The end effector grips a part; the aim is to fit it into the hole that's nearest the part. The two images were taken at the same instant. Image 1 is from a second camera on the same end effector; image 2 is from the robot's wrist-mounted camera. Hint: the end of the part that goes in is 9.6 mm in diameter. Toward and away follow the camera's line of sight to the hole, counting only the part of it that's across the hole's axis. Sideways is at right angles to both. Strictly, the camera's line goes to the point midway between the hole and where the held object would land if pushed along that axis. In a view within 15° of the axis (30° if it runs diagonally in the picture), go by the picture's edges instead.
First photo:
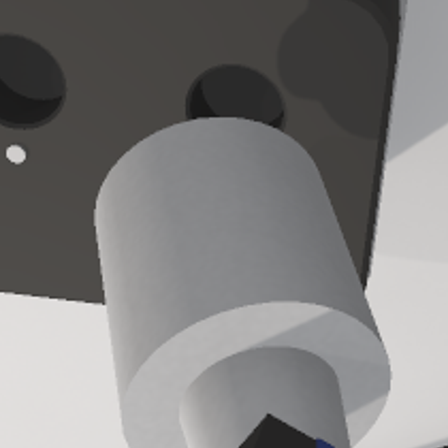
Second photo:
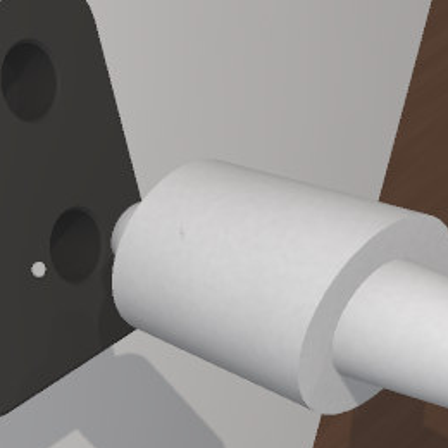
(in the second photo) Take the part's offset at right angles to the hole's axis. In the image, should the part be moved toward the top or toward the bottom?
Bottom

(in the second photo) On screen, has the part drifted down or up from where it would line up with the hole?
Up

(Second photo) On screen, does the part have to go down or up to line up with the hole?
Down

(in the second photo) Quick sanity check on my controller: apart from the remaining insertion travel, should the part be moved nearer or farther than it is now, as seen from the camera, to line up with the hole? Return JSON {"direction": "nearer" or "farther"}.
{"direction": "farther"}

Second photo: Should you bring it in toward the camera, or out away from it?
Out away from it

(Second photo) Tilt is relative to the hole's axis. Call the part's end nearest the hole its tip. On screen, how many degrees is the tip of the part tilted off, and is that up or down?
21°, up

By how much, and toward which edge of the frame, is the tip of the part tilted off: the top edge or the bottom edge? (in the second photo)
21° toward the top edge

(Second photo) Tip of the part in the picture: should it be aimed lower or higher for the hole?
lower
